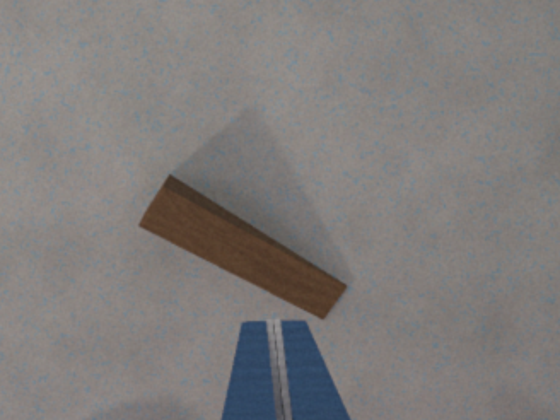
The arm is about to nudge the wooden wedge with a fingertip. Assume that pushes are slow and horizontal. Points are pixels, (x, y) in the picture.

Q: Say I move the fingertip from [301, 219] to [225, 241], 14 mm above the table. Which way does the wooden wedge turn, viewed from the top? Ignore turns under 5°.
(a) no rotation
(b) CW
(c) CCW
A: b
